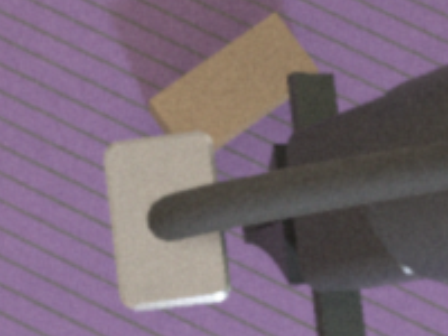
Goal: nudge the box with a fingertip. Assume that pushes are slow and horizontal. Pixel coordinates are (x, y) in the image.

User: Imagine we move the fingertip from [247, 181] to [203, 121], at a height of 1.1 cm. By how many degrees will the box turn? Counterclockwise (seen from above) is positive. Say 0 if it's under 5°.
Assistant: -23
